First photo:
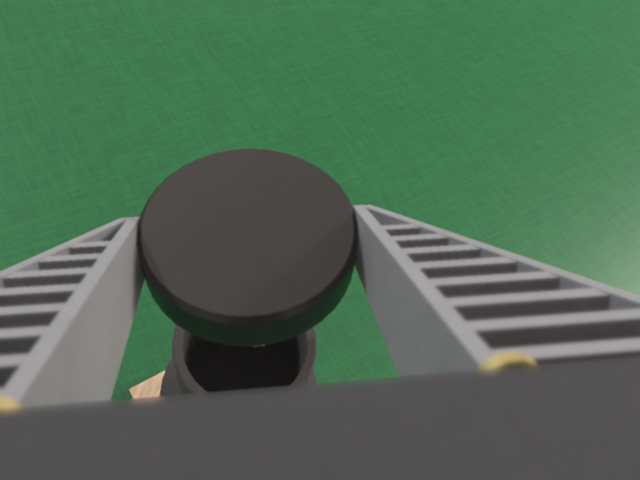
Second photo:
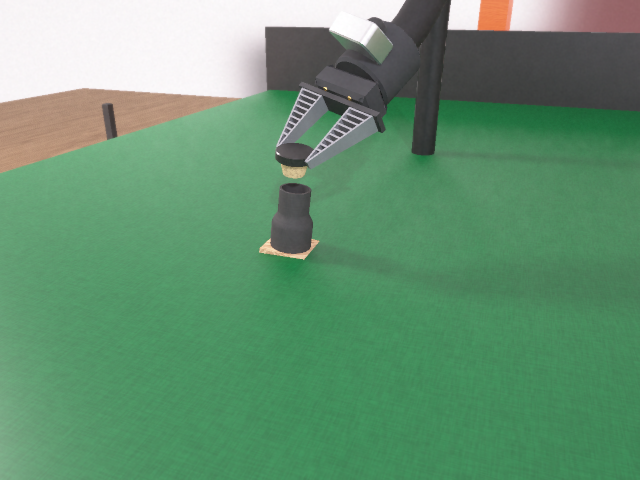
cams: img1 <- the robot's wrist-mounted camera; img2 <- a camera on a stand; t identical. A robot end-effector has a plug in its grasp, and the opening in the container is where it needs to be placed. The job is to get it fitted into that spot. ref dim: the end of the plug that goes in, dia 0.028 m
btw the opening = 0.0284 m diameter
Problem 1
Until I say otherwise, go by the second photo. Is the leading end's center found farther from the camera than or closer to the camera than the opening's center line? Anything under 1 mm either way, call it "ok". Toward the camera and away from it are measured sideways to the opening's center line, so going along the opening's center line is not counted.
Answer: closer
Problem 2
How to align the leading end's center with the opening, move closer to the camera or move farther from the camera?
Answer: farther
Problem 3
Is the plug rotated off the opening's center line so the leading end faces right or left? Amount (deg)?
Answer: right, 1 degree
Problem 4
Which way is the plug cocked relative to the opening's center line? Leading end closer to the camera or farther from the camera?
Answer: farther
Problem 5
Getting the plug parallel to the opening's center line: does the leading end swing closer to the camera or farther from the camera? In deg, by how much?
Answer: closer, 7 degrees
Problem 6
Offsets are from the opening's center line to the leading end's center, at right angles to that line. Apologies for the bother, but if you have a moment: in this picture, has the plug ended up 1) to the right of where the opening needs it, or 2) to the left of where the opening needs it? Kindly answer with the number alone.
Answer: 2
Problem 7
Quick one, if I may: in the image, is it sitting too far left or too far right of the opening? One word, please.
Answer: left
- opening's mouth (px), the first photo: [245, 341]
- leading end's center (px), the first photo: [253, 298]
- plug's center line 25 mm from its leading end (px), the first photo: [248, 224]
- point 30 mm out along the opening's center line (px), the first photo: [252, 282]
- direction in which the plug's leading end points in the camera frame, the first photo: [-0.05, 0.60, 0.80]
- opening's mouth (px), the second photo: [295, 188]
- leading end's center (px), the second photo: [293, 173]
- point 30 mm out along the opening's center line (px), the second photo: [298, 160]
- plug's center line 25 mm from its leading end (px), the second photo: [295, 150]
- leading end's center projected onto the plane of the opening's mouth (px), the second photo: [292, 188]
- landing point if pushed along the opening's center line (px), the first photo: [249, 328]
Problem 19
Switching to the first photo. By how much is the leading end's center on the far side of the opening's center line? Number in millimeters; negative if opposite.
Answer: 3.2
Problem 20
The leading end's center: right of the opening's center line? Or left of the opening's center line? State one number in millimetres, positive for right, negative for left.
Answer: 0.5
